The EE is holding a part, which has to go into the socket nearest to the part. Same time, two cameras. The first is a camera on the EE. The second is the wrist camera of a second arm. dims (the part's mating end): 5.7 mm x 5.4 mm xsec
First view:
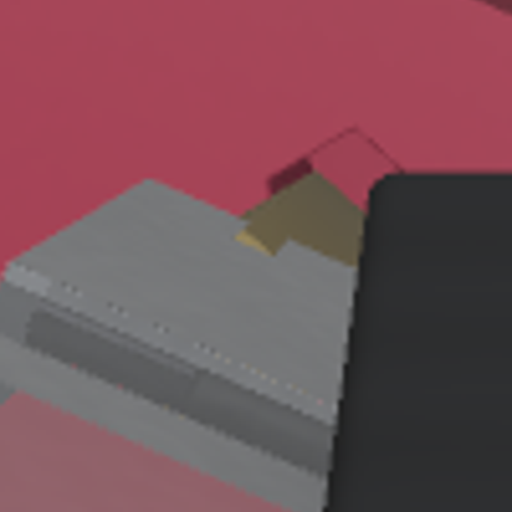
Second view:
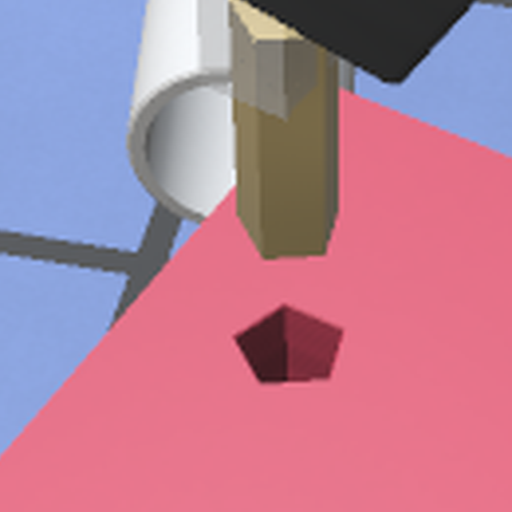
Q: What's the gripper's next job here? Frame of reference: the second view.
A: It's lined up and straight, so guide it straight in.
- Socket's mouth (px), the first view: (345, 215)
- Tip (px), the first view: (308, 255)
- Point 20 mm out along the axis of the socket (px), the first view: (269, 303)
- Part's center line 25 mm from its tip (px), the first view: (161, 423)
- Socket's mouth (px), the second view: (290, 345)
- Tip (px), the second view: (290, 228)
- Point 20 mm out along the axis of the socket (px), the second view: (284, 80)
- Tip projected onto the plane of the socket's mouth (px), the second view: (292, 348)
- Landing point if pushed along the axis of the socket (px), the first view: (340, 218)
